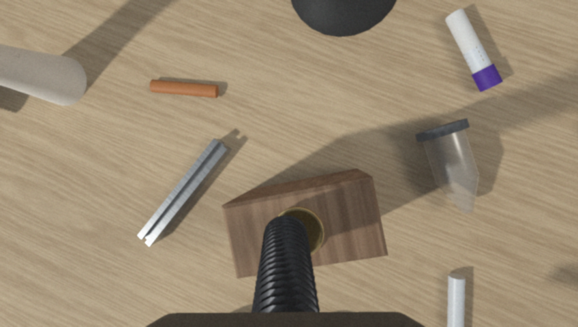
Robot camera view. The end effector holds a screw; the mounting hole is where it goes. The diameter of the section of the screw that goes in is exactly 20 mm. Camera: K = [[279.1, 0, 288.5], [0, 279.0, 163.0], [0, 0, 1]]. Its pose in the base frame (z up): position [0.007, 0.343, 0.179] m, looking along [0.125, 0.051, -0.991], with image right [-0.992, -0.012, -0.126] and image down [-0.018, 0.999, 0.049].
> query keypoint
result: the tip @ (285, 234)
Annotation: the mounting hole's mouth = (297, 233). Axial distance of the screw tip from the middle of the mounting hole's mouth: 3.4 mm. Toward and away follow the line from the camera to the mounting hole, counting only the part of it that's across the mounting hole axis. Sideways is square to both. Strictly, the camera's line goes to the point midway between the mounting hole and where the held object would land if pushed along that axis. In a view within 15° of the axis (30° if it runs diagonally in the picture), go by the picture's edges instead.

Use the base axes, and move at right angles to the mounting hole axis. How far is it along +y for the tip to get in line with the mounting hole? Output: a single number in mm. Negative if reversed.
0

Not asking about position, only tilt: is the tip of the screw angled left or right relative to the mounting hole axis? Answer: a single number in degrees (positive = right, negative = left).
-11

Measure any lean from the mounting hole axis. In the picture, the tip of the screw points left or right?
left

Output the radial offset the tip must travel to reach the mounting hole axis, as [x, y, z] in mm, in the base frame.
[-5.2, 0.3, 0.0]

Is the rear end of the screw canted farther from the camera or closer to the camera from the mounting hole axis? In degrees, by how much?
farther, 8°

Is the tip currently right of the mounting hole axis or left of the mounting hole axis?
left

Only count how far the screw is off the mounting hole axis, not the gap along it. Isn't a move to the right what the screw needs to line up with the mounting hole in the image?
Yes
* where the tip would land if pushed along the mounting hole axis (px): (286, 232)

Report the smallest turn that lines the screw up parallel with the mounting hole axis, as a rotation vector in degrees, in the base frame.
[11, 8, 0]

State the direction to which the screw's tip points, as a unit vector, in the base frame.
[0.14, -0.20, -0.97]
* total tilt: 14°
